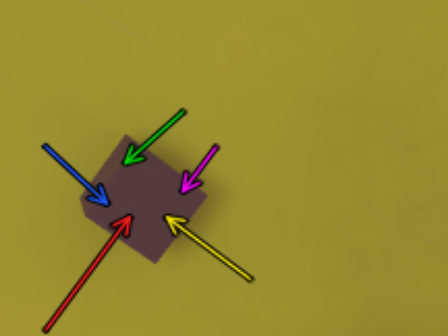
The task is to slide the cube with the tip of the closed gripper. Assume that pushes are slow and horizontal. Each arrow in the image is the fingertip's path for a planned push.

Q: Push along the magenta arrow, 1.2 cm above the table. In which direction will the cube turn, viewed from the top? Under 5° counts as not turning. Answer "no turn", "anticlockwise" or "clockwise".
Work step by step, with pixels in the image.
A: The push goes from [216, 147] to [183, 191].
In the image, it goes mostly down.
The center of mass is at [140, 196].
The push's line passes right of the center of mass.
Pushing down, right of the center of mass, turns it clockwise.
Answer: clockwise
